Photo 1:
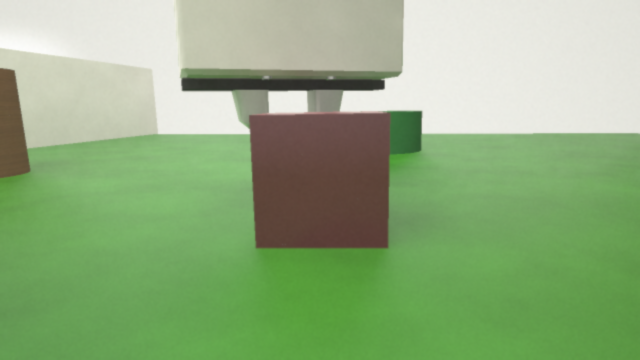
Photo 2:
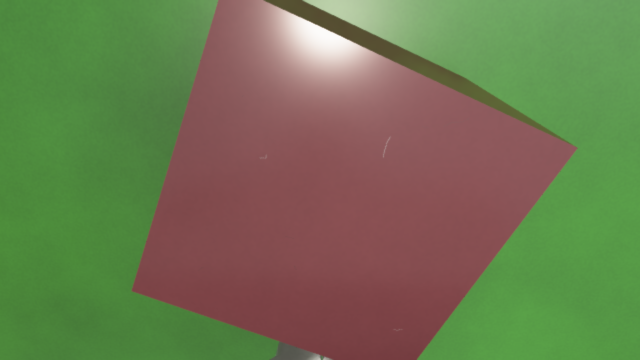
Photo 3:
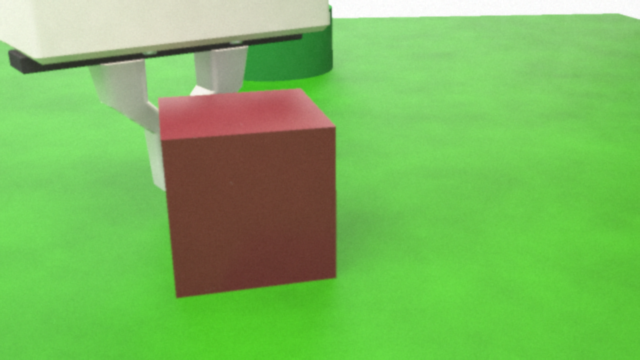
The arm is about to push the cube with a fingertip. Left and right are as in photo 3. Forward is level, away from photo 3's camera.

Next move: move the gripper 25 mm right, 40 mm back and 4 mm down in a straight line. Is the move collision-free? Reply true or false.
false
